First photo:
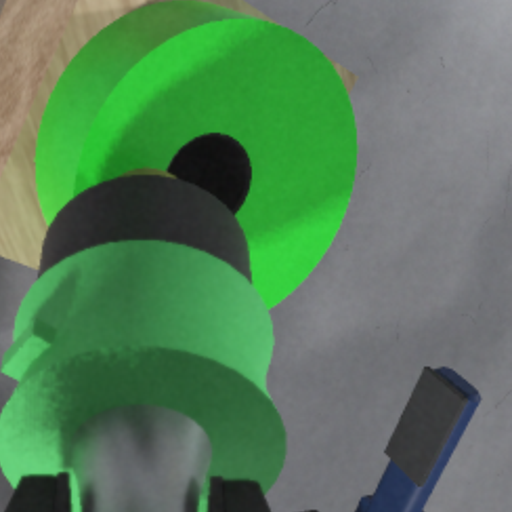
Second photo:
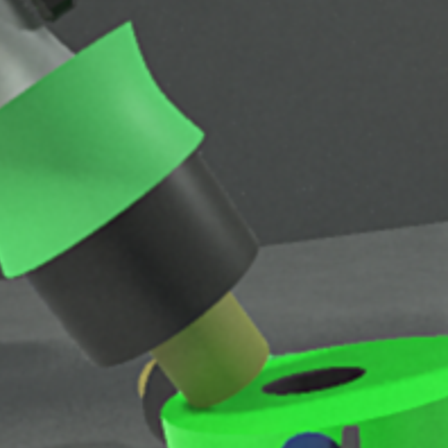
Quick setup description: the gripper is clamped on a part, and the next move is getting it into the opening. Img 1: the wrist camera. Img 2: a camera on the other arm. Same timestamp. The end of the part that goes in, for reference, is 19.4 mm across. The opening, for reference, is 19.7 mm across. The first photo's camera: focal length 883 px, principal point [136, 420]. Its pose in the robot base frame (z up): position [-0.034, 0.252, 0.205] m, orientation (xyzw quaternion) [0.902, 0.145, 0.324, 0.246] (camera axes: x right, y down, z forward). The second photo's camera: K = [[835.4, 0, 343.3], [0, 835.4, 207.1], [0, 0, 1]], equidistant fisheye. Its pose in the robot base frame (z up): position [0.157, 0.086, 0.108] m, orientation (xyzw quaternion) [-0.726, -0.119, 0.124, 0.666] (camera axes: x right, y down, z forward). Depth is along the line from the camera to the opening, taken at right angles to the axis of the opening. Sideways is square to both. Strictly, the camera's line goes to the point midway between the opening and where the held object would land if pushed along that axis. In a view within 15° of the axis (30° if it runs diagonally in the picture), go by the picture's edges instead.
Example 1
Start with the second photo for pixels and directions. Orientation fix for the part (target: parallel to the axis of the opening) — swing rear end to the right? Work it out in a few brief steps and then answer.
Tip at [229, 375]
50 mm back along its center line: [77, 165]
If it were straight, that would be at [184, 122]
The difference has a component of 105.3 px to the left
At about 5.28 px/mm, that's 105.3 / 5.28 = 19.9 mm
Its rear end leans asin(19.9 / 50) = 23° that way, so its tip points to the right
So: yes
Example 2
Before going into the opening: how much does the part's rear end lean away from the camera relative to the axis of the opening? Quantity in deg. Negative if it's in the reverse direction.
-15
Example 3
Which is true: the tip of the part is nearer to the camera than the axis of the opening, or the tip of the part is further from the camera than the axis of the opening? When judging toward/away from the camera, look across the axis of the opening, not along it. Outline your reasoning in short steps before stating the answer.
The second photo: tip at [229, 375], opening at [313, 380]
The first photo: tip at [146, 208], opening at [207, 183]
Let g be the gap along the axis, d the offset away from the second photo's camera, and s the offset to the right in the second photo
s ≈ -16.1 mm
In the second photo it looks 3.8 mm out along the axis: 0.98 g + 0.21 d + 0.01 s = 3.8
In the first photo it looks 10.7 mm across the axis (down is positive): -0.81 d - 0.59 s = 10.7
Solving: g = 4.4 mm, d = -1.5 mm
So: nearer
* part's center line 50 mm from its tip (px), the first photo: [142, 380]
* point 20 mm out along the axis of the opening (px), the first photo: [253, 214]
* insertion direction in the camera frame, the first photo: [-0.39, -0.51, 0.77]
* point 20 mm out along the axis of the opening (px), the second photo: [295, 281]
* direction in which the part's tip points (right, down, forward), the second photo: [0.51, 0.81, 0.30]
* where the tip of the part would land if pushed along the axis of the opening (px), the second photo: [233, 396]
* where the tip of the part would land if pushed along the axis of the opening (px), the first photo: [138, 201]
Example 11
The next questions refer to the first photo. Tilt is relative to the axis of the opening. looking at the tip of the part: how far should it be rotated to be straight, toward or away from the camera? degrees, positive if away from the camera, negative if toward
-10°
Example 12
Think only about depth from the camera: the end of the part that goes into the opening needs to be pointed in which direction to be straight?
Toward the camera
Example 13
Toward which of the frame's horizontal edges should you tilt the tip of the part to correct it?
Toward the bottom edge
